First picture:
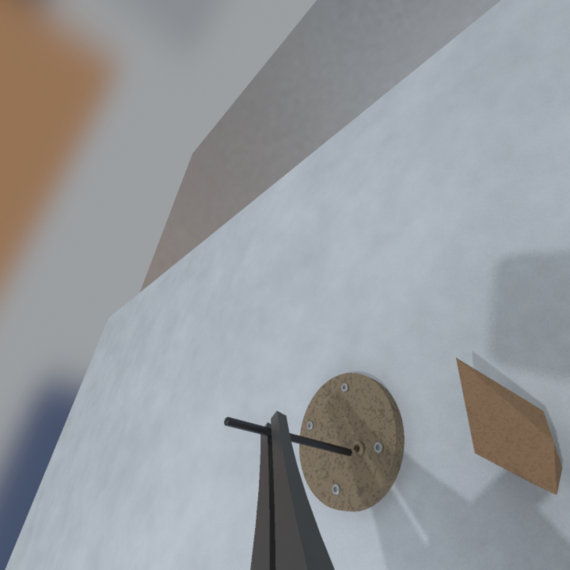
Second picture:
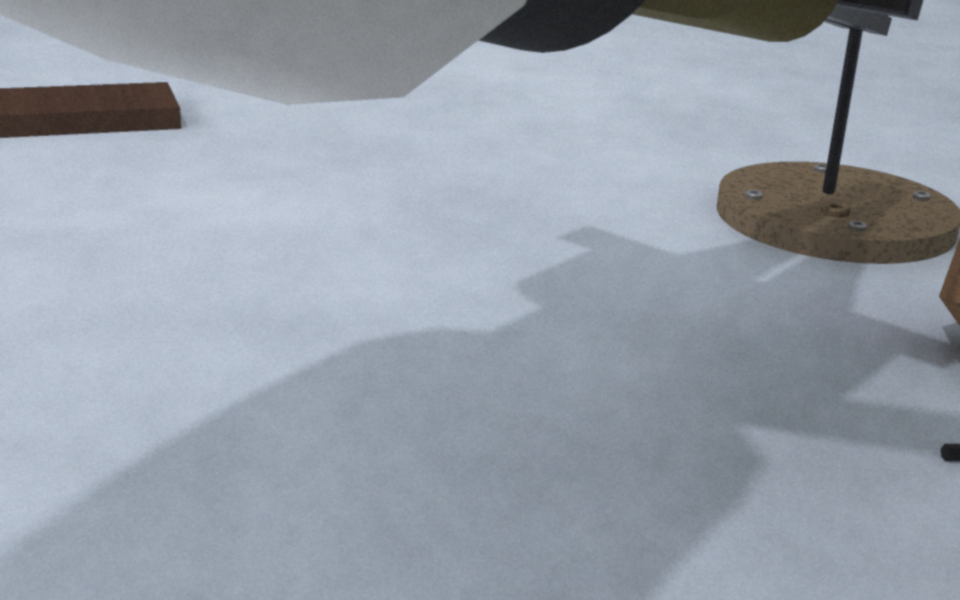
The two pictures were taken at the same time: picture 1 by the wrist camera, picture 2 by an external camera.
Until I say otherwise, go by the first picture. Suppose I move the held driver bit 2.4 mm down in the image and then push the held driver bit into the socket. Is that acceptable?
No. That move goes the wrong way. Roll the held driver bit 3° clockwise, as seen from its back end. Move the held driver bit 2.4 mm up in the image. Then guide it straight in.
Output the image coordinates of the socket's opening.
(356, 448)
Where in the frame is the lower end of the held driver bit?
(350, 452)
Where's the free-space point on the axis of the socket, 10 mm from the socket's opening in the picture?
(341, 444)
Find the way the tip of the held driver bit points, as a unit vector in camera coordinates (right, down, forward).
[0.76, 0.40, 0.50]
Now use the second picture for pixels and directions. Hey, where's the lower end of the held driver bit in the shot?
(828, 192)
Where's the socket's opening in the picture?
(836, 206)
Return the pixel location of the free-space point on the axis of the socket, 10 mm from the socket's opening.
(842, 167)
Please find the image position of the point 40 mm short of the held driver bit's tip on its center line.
(855, 32)
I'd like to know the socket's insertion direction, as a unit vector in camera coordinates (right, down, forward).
[-0.05, 0.91, 0.40]
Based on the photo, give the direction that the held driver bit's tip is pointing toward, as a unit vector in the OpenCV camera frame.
[-0.05, 0.91, 0.40]
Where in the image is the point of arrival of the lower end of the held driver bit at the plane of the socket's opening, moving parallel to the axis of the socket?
(826, 205)
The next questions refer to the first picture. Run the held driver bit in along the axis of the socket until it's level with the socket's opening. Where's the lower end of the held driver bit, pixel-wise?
(355, 453)
